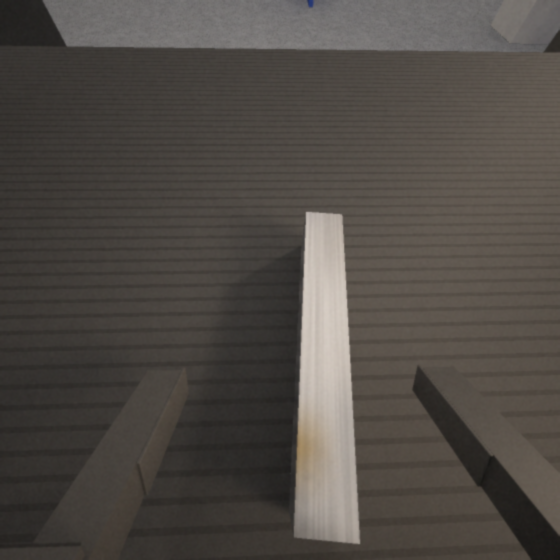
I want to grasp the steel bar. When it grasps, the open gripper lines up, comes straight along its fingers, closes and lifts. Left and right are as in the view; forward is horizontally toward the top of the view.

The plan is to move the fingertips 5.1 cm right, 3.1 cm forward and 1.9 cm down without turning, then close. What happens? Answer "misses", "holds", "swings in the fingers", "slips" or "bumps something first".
bumps something first

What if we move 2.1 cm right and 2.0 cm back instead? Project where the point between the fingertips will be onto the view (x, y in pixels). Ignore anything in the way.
(370, 447)
